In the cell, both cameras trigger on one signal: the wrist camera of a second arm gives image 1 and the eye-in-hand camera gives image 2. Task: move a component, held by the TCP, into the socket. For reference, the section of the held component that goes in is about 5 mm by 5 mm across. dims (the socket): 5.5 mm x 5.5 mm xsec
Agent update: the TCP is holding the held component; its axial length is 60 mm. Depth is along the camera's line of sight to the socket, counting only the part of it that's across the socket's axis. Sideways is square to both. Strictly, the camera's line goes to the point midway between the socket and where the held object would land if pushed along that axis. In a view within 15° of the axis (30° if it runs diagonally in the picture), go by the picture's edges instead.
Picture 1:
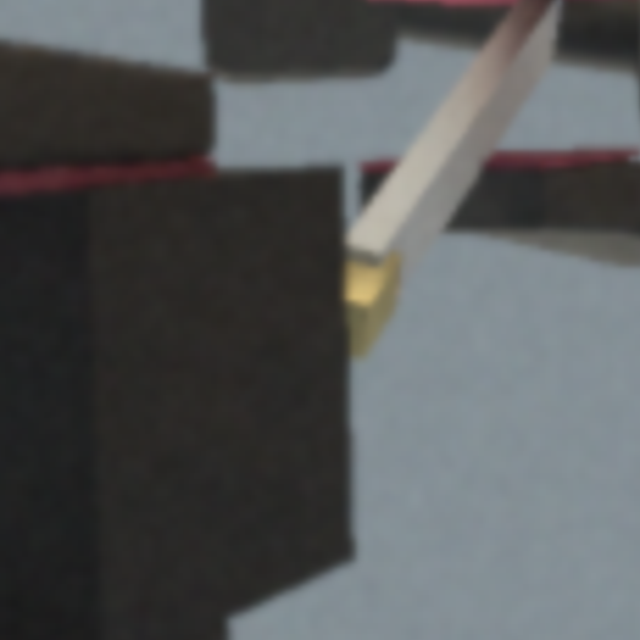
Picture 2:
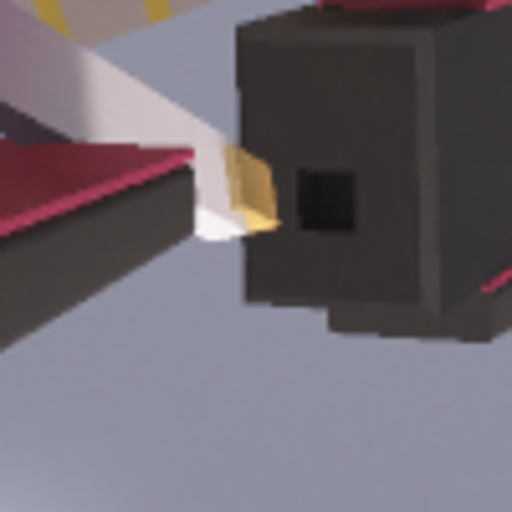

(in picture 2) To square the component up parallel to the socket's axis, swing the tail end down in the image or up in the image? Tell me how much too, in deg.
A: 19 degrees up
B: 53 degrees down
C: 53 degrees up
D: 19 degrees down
D

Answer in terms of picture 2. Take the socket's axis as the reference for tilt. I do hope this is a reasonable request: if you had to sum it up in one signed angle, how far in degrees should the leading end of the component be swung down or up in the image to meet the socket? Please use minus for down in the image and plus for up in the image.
+19°

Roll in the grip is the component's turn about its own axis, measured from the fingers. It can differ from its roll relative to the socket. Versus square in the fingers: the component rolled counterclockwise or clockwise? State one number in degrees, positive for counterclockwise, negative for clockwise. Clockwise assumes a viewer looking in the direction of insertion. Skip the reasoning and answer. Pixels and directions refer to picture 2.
16

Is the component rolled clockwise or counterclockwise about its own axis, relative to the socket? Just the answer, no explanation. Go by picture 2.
counterclockwise

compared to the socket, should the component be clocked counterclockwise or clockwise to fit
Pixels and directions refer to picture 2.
clockwise

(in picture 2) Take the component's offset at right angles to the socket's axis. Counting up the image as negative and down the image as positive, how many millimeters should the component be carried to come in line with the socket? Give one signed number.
+2.8 mm

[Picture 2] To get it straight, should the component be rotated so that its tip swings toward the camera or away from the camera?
Toward the camera

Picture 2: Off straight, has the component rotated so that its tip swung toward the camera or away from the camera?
Away from the camera

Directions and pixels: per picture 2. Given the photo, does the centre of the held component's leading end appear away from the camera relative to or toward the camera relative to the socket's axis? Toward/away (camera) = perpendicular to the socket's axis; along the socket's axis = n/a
toward

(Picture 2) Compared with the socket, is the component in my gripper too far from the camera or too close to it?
It's too close to the camera.
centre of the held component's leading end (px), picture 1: (333, 324)
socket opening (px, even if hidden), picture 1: (233, 398)
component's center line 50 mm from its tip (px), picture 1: (514, 61)
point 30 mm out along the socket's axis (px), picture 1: (399, 351)
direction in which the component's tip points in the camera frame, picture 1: [-0.31, 0.39, -0.87]
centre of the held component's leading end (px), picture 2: (246, 203)
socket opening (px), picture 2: (326, 201)
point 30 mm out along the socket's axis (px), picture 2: (179, 274)
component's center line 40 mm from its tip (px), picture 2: (22, 77)
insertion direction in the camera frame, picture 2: [0.38, 0.00, 0.93]
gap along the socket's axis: 17.8 mm
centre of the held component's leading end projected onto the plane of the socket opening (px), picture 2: (328, 165)
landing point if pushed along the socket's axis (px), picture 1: (228, 349)
